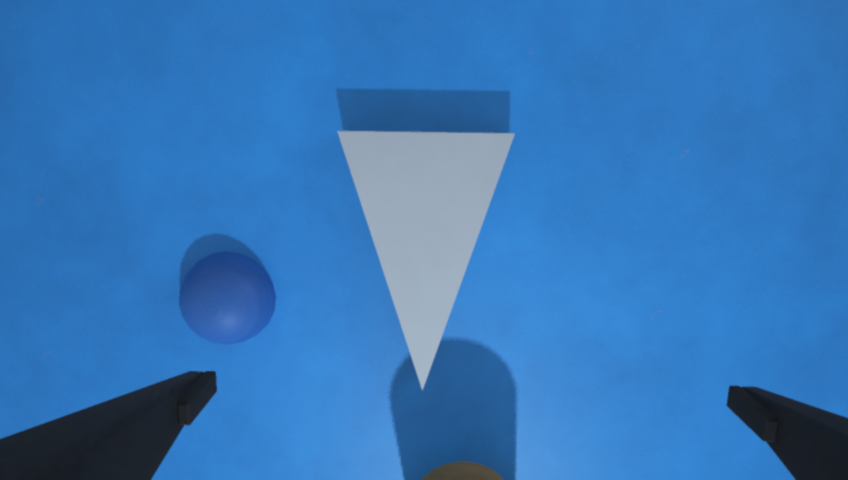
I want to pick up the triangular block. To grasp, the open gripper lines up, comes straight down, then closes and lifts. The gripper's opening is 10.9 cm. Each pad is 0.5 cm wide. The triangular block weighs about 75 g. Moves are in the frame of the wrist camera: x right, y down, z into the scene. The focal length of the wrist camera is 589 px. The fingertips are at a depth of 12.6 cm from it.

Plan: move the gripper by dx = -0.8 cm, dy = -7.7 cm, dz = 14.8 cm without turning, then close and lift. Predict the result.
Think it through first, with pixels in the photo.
Open fingertips: (312, 140) and (546, 145)
Their height above the table: 0.2 cm
Way in: clear.
The fingers overlap it by 1.5 cm from their tips.
Width at the pads: 7.5 cm
Once gripped, the pads press on it about 20° from head-on.
Weight: about 75 g
Center of mass: (424, 220), 3.6 cm horizontally from the middle of where it's gripped
The pads can hold that.
Answer: It's held firmly, and lifts cleanly.

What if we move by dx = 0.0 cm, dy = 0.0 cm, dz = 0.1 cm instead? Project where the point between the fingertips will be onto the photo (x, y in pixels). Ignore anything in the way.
(470, 387)

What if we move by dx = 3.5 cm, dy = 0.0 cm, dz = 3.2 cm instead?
(590, 358)
